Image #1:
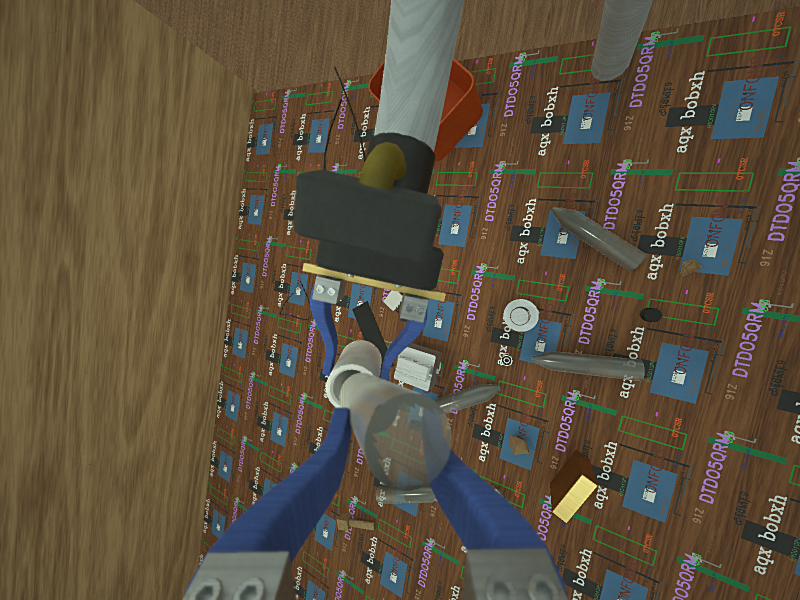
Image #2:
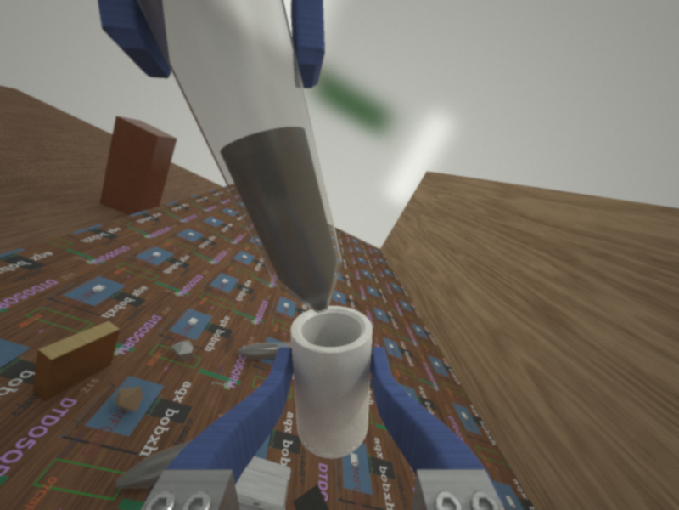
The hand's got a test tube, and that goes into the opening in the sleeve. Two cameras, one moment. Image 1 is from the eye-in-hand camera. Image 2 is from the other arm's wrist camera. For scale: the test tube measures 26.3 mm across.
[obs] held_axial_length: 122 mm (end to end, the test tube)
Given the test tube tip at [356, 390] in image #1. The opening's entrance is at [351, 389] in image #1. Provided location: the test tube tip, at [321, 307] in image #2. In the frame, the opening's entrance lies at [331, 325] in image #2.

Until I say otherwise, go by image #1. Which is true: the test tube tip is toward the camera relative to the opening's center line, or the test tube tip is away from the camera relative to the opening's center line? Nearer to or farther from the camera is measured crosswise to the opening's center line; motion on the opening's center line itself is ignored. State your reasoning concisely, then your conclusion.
Image #1: tip at [356, 390], opening at [351, 389]
Image #2: tip at [321, 307], opening at [331, 325]
Let g be the gap along the axis, d the offset away from image #1's camera, and s the offset to the right in image #1
s ≈ 3.6 mm
In image #1 it looks -0.2 mm out along the axis: 0.45 g + 0.89 d - 0.02 s = -0.2
In image #2 it looks 7.6 mm out along the axis: 0.84 g + 0.54 d + 0.06 s = 7.6
Solving: g = 13.2 mm, d = -6.8 mm
Answer: toward
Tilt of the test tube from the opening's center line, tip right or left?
left
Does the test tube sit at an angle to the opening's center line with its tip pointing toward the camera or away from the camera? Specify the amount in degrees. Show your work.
Tip at [356, 390]
50 mm back along its center line: [368, 401]
If it were straight, that would be at [344, 435]
The difference has a component of 34.1 px toward the camera
At about 1.79 px/mm, that's 34.1 / 1.79 = 19.1 mm
Its tail end leans asin(19.1 / 50) = 22° that way, so its tip points away from the camera
Answer: away, 22°
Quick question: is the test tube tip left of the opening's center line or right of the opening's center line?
right
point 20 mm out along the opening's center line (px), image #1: [347, 402]
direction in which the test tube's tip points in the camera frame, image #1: [-0.26, 0.17, 0.95]
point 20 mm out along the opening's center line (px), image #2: [331, 286]
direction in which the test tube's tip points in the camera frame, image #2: [0.17, 0.76, 0.62]
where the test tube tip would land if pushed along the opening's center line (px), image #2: [321, 333]
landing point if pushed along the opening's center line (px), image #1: [359, 381]
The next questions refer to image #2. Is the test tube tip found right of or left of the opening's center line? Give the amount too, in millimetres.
left, 4.5 mm
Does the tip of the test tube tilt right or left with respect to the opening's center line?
right
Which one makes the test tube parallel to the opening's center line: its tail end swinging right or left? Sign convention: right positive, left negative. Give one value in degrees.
11
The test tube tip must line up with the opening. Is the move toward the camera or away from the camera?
away
